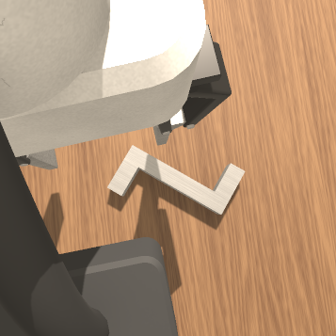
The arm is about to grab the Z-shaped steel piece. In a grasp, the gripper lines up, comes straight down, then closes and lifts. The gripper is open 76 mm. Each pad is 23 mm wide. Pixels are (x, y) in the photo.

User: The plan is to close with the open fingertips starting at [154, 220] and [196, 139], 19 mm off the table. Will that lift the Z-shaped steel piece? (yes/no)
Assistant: no
